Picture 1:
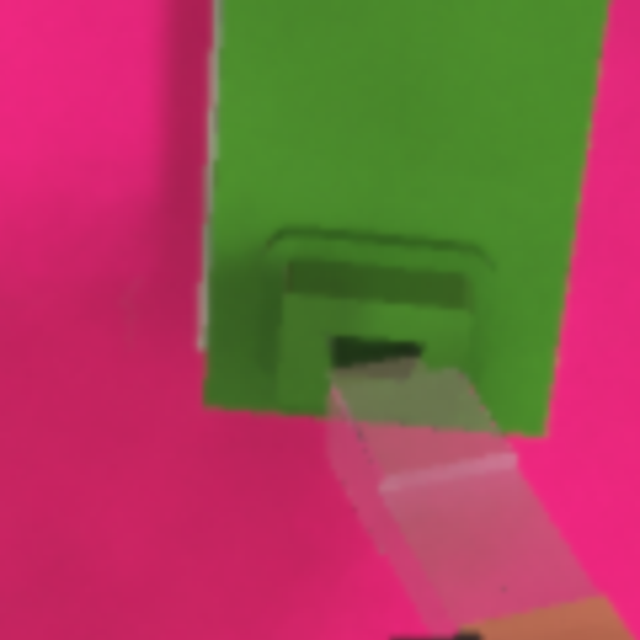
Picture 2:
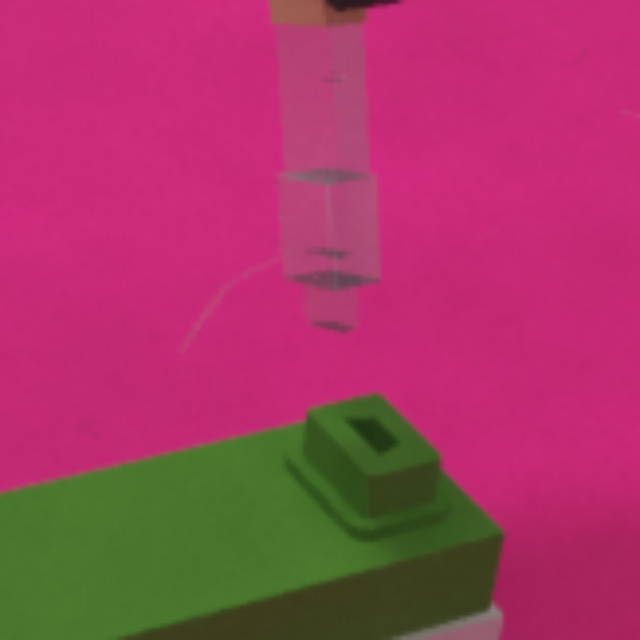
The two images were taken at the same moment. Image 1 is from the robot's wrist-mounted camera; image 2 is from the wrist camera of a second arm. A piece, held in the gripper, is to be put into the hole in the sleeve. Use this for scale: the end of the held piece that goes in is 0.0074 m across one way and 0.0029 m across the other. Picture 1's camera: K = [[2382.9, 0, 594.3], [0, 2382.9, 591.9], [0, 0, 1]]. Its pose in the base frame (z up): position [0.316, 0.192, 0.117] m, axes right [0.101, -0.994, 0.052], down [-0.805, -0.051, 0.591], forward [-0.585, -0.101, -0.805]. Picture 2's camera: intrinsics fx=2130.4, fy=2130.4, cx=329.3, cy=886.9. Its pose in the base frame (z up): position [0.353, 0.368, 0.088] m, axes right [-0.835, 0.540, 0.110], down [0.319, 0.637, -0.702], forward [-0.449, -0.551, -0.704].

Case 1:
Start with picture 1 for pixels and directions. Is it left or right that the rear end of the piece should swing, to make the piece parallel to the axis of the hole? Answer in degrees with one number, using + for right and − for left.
-20
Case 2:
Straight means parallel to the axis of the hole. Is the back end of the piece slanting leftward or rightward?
It slants rightward.
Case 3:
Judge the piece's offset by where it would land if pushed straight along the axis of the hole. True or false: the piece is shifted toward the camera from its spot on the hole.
True
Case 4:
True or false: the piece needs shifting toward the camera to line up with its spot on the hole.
False
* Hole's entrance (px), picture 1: (373, 358)
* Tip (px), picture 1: (372, 378)
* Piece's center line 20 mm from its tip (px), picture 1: (464, 530)
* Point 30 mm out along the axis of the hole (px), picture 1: (363, 565)
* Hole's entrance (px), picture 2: (374, 433)
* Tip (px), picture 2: (334, 326)
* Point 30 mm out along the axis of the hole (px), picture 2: (407, 207)
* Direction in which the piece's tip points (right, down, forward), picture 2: [0.05, 0.89, 0.45]
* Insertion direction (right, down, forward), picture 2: [-0.11, 0.70, 0.70]
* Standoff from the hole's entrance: 16.7 mm
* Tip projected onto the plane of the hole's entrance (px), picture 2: (319, 448)
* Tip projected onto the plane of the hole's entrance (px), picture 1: (376, 272)
